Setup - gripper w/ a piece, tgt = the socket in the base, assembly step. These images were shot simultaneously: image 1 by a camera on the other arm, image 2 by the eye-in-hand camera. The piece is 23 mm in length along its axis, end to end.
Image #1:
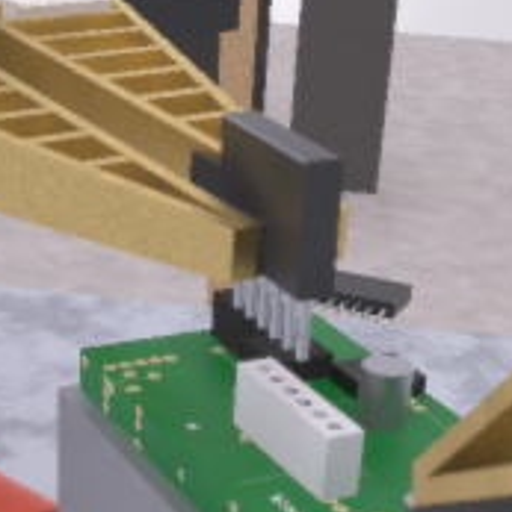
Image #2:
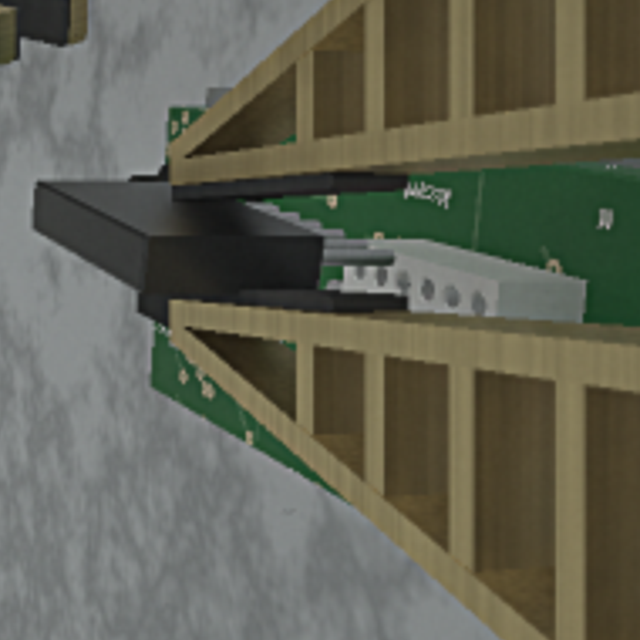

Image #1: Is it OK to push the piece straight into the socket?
No. Twist the piece 4° anticlockwise, as seen from its rear end. Move the piece 4.1 mm to the right and 2.3 mm away from the viewer. Then push it straight in.
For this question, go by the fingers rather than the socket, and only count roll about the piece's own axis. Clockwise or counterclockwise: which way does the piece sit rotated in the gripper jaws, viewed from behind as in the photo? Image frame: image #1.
Clockwise
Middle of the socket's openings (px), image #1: (298, 395)
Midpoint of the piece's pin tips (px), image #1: (269, 331)
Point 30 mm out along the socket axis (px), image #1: (320, 150)
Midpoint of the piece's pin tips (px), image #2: (328, 233)
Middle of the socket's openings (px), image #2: (413, 286)
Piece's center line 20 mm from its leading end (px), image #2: (115, 232)
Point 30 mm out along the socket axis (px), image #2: (97, 289)
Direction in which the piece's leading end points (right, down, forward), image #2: [0.94, 0.00, 0.33]
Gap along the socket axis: 9.1 mm
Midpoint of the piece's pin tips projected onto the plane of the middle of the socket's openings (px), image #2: (420, 233)
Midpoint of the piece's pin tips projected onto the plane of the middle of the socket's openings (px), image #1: (263, 401)
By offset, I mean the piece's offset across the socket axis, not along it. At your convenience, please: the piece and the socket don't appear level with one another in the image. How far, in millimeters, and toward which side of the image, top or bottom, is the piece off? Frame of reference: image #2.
Toward the top, 4.6 mm
